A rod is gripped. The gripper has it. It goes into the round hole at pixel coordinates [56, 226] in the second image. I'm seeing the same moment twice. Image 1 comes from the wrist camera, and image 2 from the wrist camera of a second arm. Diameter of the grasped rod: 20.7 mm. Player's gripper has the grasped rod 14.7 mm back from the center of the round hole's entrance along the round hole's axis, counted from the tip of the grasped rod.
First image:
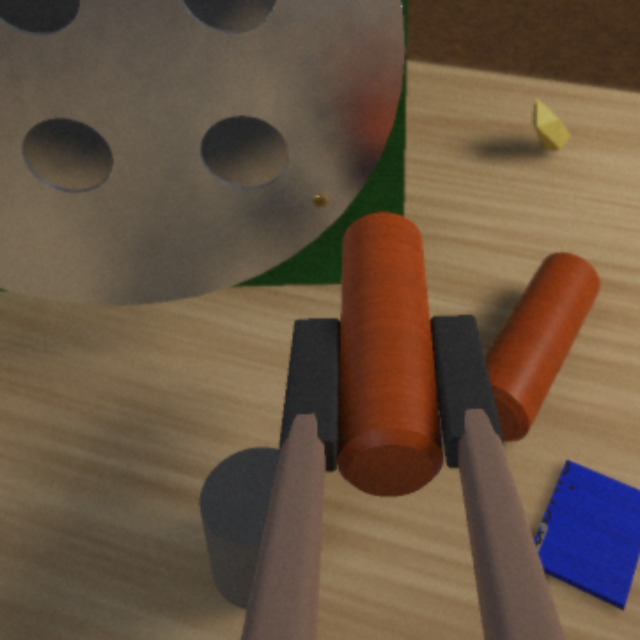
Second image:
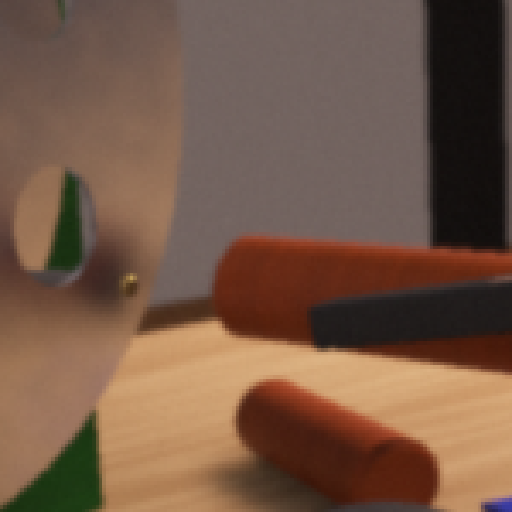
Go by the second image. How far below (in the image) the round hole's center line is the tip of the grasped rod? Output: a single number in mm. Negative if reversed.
10.2

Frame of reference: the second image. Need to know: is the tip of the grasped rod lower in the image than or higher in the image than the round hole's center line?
Lower

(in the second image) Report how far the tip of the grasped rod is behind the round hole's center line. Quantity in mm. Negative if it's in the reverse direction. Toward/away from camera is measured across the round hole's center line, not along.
38.7

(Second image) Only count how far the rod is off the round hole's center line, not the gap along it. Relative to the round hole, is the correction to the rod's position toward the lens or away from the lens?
Toward the lens

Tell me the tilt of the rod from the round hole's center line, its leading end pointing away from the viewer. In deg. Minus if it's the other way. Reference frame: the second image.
0

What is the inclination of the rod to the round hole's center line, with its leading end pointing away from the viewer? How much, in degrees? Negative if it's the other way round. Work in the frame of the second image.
0
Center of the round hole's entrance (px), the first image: [244, 153]
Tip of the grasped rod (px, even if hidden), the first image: [382, 238]
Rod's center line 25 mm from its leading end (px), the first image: [384, 309]
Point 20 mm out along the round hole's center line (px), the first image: [235, 198]
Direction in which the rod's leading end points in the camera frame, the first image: [-0.03, -0.55, 0.83]
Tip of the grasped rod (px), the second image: [236, 285]
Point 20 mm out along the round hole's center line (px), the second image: [137, 228]
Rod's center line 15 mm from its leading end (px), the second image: [300, 292]
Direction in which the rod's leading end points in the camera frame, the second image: [-0.66, -0.14, 0.74]
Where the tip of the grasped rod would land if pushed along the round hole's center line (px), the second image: [178, 282]
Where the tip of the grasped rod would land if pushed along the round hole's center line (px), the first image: [381, 205]

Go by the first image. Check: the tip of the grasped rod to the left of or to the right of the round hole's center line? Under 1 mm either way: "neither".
Right

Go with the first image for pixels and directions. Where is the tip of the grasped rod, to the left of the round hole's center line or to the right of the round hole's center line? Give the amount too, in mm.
37.7 mm right

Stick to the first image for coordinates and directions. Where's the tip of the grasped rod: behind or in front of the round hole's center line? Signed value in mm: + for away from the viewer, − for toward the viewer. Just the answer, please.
13.5

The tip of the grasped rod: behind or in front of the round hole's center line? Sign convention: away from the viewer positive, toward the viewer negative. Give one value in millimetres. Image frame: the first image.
13.5
